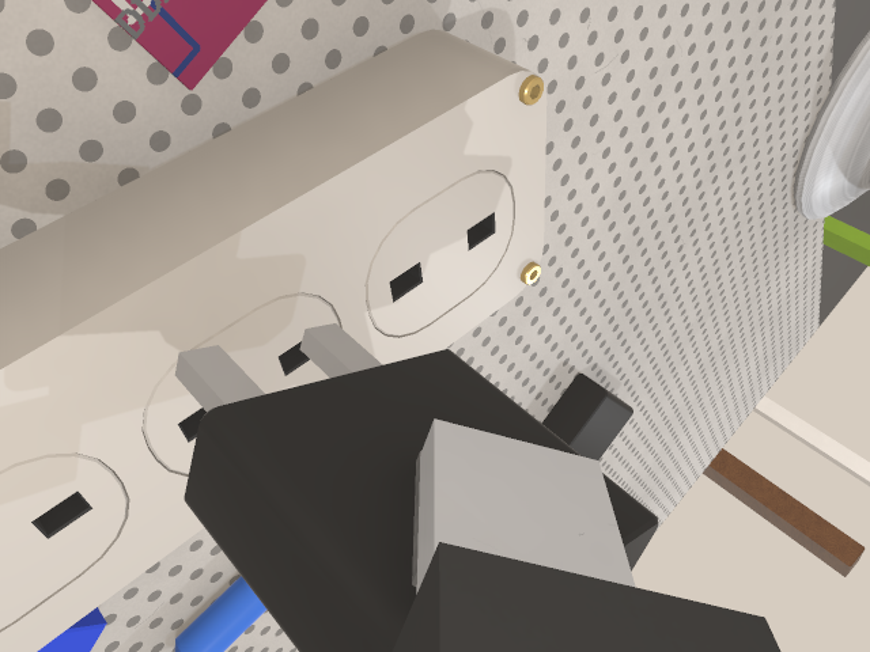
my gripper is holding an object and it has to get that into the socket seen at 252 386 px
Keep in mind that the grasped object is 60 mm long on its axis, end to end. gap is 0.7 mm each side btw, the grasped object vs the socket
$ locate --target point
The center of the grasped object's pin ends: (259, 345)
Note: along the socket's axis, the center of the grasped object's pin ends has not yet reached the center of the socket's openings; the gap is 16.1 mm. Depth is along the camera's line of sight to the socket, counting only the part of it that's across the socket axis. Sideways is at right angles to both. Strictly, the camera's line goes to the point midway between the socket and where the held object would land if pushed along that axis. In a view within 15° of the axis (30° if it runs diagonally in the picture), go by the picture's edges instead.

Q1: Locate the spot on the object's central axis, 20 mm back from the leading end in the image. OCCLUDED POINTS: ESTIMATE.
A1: (336, 422)
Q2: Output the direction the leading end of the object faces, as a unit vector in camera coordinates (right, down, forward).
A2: [-0.66, -0.53, 0.53]
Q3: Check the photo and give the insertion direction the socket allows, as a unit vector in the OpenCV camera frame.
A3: [-0.66, -0.52, 0.54]
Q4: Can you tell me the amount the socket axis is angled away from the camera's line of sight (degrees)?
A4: 50
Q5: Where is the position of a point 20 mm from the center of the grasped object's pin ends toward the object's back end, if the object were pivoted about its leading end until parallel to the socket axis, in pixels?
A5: (335, 420)
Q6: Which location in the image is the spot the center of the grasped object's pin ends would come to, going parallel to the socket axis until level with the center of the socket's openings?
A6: (207, 294)
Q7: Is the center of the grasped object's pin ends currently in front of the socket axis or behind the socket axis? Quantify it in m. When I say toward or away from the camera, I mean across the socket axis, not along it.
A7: 0.0254 m in front
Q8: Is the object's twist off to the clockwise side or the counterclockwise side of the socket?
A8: clockwise
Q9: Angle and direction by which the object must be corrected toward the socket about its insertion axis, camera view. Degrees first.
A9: 29° counterclockwise
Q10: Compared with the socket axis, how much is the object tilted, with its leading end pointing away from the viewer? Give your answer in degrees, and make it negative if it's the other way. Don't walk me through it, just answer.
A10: -1
